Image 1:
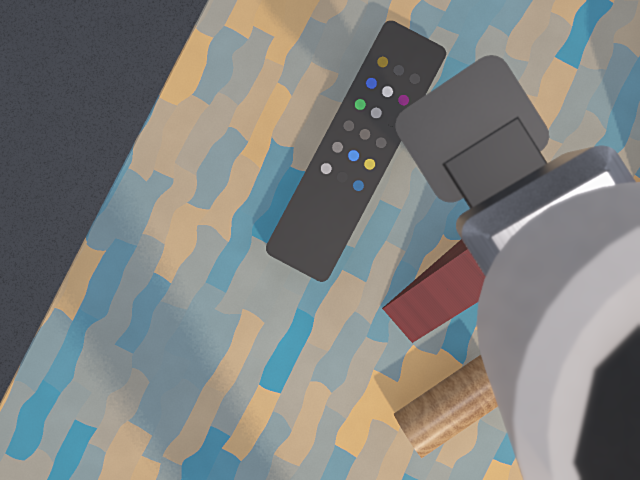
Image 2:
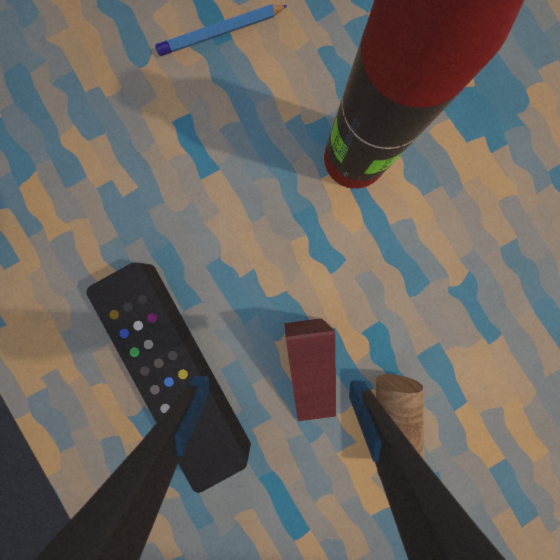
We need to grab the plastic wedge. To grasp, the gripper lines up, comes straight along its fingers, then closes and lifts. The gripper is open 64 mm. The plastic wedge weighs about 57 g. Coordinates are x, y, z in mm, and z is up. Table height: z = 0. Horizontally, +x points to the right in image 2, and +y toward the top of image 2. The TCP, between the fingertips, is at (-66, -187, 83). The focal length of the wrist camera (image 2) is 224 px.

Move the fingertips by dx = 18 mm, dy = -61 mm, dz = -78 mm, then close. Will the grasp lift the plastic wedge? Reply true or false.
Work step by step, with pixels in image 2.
Open fingertips: (262, 415) and (342, 417)
Their height above the table: 6 mm
Way in: clear.
The fingers overlap it by 1 mm from their tips.
They meet a corner or a slope.
That's too steep for friction to hold.
Answer: false

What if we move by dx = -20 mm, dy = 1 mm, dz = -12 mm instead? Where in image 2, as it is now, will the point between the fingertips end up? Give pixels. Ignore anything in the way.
(240, 374)

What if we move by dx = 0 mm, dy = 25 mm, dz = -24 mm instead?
(279, 322)

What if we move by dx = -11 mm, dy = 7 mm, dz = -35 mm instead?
(261, 349)

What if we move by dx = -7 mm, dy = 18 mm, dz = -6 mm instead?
(265, 344)

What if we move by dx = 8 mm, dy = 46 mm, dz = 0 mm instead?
(296, 285)

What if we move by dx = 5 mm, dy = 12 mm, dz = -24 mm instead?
(287, 345)

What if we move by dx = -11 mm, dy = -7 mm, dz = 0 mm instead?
(254, 401)

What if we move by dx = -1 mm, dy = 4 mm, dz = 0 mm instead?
(277, 377)
